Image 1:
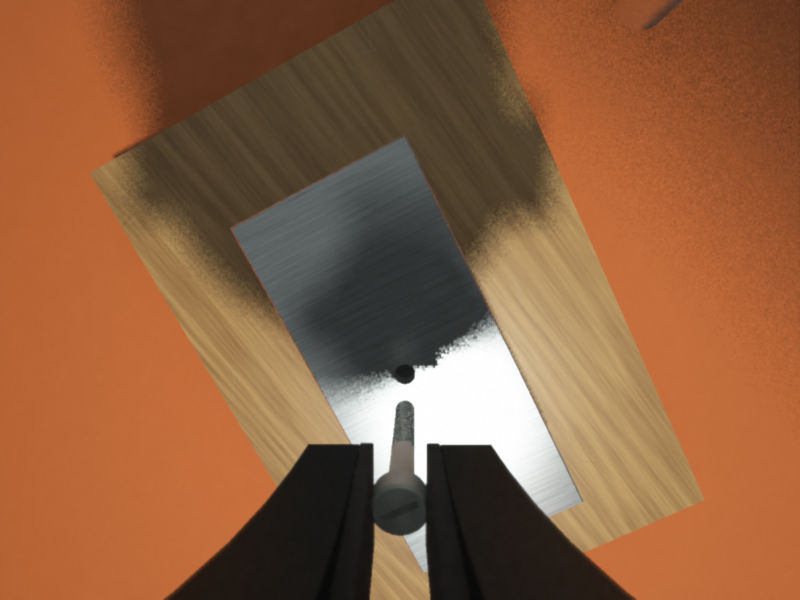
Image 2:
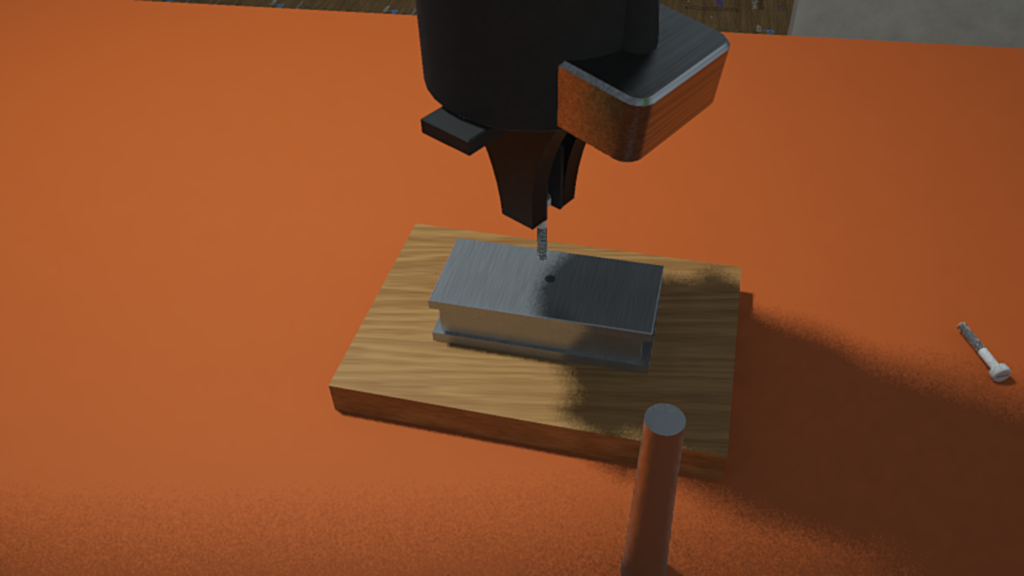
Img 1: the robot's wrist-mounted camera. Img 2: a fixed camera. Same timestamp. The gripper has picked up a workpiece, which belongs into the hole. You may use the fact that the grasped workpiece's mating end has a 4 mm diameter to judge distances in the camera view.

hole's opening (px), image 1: (405, 374)
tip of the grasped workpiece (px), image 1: (405, 408)
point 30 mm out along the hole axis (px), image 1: (405, 440)
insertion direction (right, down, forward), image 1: [0.01, -0.15, 0.99]
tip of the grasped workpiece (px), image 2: (542, 257)
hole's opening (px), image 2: (550, 278)
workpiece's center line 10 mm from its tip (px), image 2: (542, 237)
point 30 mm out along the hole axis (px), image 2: (549, 221)
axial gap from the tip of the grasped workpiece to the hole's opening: 9.4 mm
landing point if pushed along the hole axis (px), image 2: (542, 275)
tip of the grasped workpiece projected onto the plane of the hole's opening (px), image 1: (405, 391)

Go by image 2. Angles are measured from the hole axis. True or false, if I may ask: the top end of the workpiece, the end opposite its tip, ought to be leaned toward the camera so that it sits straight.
True

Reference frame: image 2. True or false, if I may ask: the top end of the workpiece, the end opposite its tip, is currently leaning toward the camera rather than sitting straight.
False

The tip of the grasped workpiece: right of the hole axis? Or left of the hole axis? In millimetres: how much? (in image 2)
3.0 mm left

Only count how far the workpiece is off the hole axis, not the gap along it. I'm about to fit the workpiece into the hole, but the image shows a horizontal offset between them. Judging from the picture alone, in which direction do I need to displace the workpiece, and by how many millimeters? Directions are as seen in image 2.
Right, 3.0 mm.

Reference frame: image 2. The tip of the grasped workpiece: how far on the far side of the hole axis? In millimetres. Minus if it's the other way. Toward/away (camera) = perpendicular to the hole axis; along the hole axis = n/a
2.4
